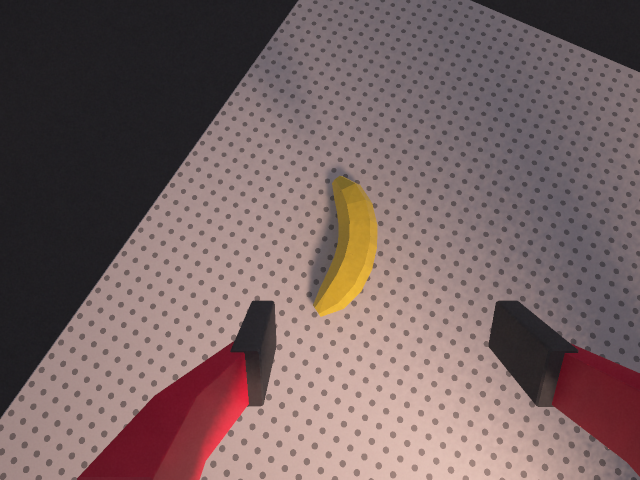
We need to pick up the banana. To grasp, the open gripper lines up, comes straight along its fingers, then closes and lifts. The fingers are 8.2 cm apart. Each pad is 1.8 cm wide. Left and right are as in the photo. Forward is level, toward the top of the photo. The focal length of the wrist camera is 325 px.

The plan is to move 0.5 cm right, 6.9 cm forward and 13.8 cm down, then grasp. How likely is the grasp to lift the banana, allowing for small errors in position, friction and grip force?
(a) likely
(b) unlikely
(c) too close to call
a

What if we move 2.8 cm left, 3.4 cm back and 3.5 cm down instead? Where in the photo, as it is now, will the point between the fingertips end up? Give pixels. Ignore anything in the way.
(312, 396)

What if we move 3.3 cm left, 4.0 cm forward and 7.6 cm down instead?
(307, 256)
